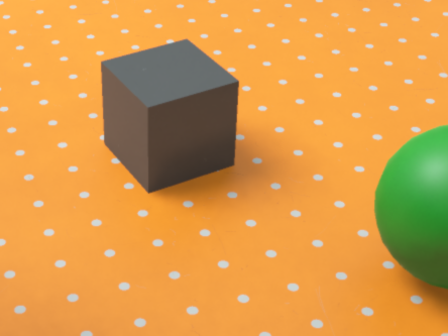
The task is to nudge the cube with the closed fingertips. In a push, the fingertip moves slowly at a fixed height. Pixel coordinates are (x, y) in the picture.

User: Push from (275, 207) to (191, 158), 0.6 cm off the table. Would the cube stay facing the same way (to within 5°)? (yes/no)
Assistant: yes

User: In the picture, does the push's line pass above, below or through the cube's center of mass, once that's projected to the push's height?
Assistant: Through it

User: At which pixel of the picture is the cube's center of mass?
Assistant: (168, 114)
